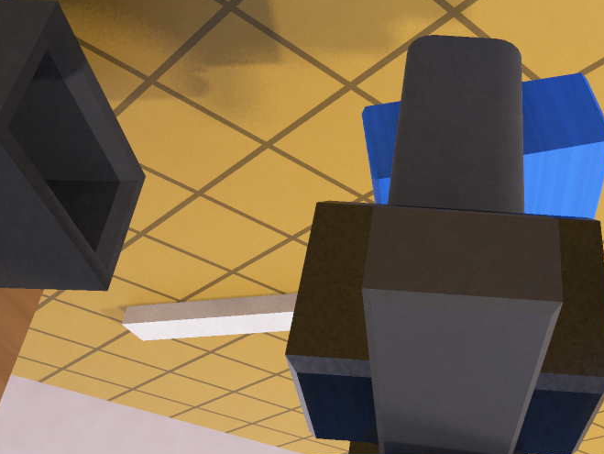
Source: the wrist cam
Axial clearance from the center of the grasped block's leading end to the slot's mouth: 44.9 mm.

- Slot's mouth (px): (84, 158)
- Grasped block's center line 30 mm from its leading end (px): (558, 177)
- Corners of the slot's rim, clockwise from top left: (58, 46), (131, 182), (107, 254), (20, 125)
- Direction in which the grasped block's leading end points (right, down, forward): [-0.98, 0.16, -0.10]
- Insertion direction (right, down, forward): [-1.00, -0.03, -0.01]
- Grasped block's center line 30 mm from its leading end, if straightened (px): (565, 214)
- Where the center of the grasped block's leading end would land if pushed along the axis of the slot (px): (93, 200)
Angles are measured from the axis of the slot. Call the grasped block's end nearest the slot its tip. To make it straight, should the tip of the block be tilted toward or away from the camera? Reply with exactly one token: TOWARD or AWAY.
AWAY
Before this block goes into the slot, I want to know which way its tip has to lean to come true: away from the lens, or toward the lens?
Away from the lens
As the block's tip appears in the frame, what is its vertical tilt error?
Tip tilted down
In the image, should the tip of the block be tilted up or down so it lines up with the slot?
up
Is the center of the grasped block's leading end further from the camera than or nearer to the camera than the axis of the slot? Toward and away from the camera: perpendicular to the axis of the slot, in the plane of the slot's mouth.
Further
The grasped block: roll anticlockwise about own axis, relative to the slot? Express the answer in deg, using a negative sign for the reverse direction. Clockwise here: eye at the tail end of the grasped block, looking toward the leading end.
-2
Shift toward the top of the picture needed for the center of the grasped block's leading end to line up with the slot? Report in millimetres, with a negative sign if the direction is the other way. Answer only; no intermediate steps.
6.5
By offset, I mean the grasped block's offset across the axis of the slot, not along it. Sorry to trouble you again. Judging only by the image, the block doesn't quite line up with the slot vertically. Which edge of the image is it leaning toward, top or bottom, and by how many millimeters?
Bottom, 6.5 mm
